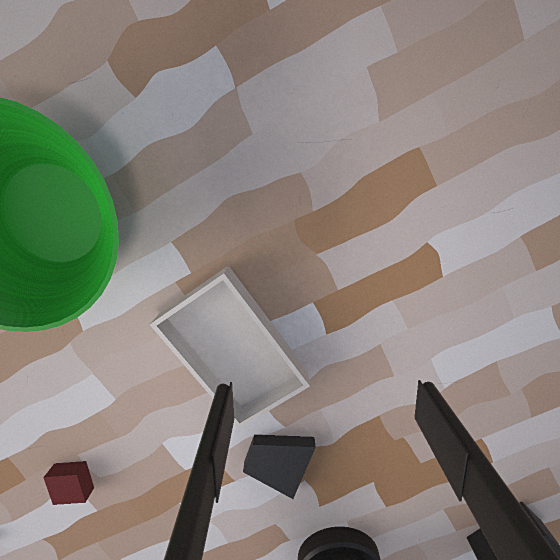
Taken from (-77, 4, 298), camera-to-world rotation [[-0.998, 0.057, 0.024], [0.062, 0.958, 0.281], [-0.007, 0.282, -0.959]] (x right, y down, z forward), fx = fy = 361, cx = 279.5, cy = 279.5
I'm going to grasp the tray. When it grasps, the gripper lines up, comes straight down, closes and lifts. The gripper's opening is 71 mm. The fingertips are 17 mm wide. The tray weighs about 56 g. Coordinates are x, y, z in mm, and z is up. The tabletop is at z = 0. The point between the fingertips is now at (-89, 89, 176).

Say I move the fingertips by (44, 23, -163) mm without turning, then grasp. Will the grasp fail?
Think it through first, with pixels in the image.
Open fingertips: (209, 310) and (294, 309)
Their height above the table: 13 mm
Way in: clear.
The fingers overlap it by 12 mm from their tips.
Width at the pads: 15 mm
Once gripped, the pads press on it head-on.
Weight: about 56 g
Center of mass: (234, 347), 41 mm horizontally from the middle of where it's gripped
The pads can hold that.
Answer: No.

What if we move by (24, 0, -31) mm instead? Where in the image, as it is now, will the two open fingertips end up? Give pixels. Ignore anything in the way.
(192, 363) and (342, 362)

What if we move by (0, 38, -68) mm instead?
(254, 386) and (372, 385)
